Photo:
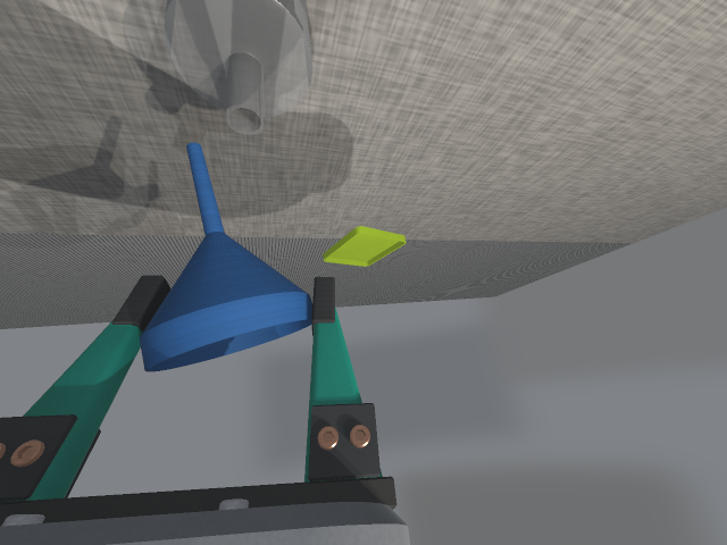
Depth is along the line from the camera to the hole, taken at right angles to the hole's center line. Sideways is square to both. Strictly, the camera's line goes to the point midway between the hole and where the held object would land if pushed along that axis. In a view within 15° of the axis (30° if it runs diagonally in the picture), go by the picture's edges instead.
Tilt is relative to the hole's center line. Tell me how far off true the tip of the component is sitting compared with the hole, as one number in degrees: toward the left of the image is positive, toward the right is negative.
12°
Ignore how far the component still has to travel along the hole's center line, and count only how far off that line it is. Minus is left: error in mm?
-19.8 mm
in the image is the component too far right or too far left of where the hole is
too far left
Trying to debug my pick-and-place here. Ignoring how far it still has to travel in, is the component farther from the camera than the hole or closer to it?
Farther
